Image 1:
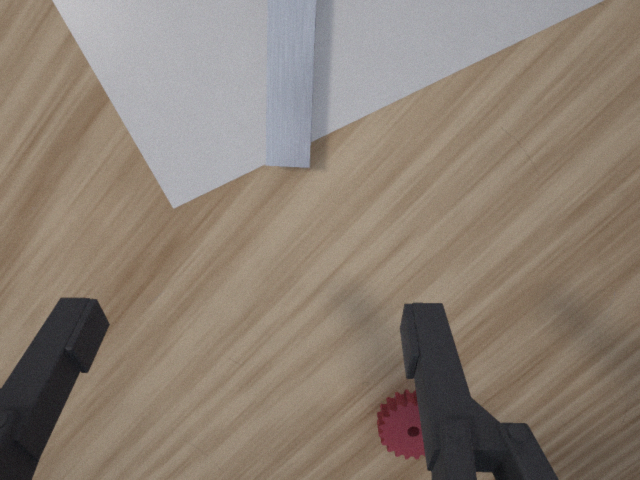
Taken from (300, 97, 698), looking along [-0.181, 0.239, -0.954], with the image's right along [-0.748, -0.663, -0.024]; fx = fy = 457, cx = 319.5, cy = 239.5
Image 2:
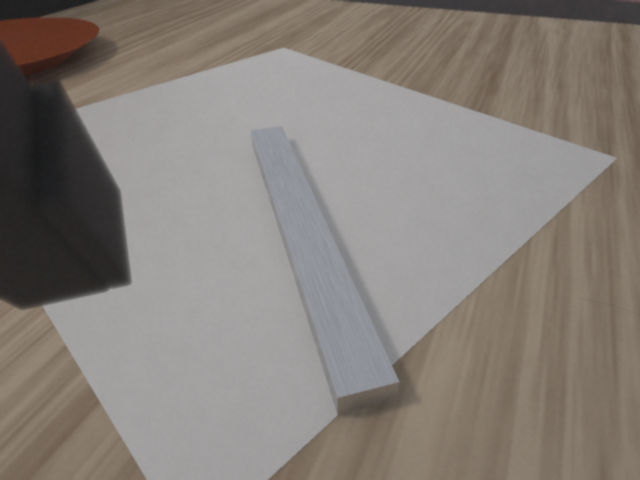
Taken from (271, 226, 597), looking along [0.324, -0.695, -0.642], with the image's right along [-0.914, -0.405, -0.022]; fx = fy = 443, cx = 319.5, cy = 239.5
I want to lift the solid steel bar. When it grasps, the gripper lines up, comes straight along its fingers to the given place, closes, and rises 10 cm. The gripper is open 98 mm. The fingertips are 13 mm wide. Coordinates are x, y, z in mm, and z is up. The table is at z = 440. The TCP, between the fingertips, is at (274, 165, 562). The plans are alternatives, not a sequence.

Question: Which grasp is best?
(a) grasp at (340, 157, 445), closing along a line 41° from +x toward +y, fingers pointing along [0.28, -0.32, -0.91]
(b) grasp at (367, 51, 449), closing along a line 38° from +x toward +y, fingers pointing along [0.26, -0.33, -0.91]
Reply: (b)

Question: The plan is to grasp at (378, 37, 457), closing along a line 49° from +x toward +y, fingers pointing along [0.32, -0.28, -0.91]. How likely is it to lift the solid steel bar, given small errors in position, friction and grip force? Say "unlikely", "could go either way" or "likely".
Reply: unlikely

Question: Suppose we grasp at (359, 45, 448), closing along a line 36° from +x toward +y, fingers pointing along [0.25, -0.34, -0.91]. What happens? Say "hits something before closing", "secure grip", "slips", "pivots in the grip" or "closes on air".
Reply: secure grip

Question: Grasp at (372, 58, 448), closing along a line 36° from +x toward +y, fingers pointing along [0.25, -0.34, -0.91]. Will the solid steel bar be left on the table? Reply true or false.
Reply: false
